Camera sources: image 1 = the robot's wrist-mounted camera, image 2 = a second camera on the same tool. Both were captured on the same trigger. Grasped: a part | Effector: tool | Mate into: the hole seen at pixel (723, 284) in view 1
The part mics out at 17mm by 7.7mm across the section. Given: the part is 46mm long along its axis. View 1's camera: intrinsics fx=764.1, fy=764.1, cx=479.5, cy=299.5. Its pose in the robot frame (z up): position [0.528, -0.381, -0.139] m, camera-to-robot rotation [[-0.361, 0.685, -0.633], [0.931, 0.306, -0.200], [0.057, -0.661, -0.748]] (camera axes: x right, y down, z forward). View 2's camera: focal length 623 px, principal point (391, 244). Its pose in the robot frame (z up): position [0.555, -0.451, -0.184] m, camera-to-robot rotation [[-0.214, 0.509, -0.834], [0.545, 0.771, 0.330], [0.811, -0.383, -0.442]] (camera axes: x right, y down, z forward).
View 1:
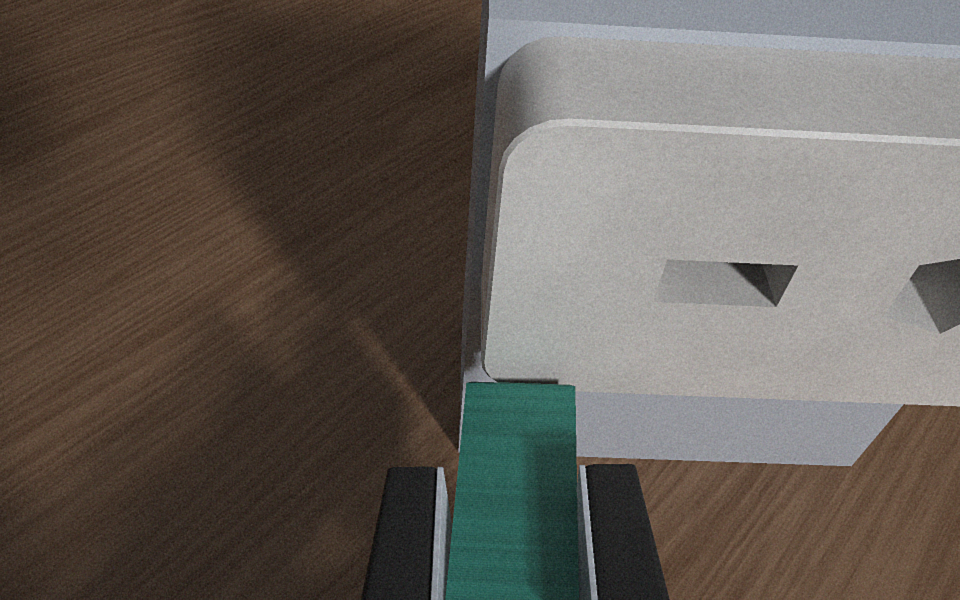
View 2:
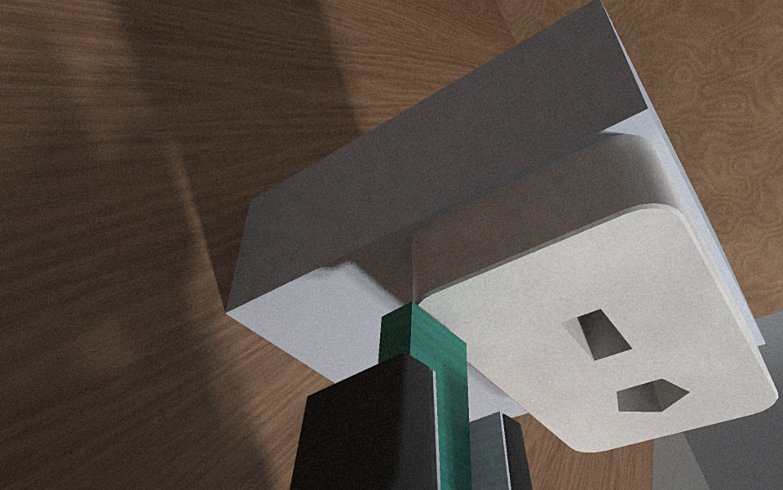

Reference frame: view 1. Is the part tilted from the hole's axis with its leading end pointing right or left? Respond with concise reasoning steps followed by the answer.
Leading end at (520, 394)
30 mm back along its center line: (513, 580)
If it were straight, that would be at (527, 580)
The difference has a component of 13.4 px left
At about 7.37 px/mm, that's 13.4 / 7.37 = 1.8 mm
Its back end leans asin(1.8 / 30) = 3° that way, so its leading end points right
So: Right

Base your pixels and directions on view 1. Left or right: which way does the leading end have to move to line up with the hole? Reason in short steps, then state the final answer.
Leading end at (520, 394), hole at (723, 284)
Gap along the axis ≈ 1.7 mm
Pushed straight in, it lands at (520, 385)
Its miss has a component of 213.8 px left
Scale that way ≈ 6.78 px/mm
Offset = 213.8 / 6.78 = 31.5 mm
So: Right

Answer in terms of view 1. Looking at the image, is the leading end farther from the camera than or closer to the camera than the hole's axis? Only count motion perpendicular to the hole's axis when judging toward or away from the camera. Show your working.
View 1: leading end at (520, 394), hole at (723, 284)
View 2: leading end at (424, 326), hole at (597, 336)
Let g be the gap along the axis, d the offset away from view 1's camera, and s the offset to the right in view 1
s ≈ -31.5 mm
In view 1 it looks 8.9 mm out along the axis: 0.76 g + 0.64 d + 0.12 s = 8.9
In view 2 it looks -31.5 mm across the axis (right is positive): -0.86 d + 0.5 s = -31.5
Solving: g = 1.3 mm, d = 18.3 mm
So: Farther

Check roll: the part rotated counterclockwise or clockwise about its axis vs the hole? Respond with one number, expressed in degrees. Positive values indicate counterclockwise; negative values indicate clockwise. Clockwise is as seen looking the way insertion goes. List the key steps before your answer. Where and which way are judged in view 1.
Across its leading end, its midline runs from (473, 392) to (568, 395)
Matched to the hole, that would run from (473, 389) to (568, 398)
So it's rolled about 6° counterclockwise
So: 6

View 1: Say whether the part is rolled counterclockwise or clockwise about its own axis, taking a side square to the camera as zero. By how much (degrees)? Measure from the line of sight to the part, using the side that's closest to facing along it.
1° counterclockwise

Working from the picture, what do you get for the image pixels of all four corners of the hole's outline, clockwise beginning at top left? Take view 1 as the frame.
(667, 259), (798, 265), (776, 307), (652, 301)

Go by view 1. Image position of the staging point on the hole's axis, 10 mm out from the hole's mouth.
(739, 341)

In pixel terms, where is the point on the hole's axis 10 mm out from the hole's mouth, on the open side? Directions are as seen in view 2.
(608, 379)

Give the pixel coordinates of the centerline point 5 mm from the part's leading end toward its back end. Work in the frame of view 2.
(424, 347)

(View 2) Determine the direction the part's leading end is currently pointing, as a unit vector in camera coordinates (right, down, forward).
[0.05, -0.72, 0.69]

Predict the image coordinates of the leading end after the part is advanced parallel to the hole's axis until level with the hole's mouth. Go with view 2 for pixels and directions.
(424, 319)

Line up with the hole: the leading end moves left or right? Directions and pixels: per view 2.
Right

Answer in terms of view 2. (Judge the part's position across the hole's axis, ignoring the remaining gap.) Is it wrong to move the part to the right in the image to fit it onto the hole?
No
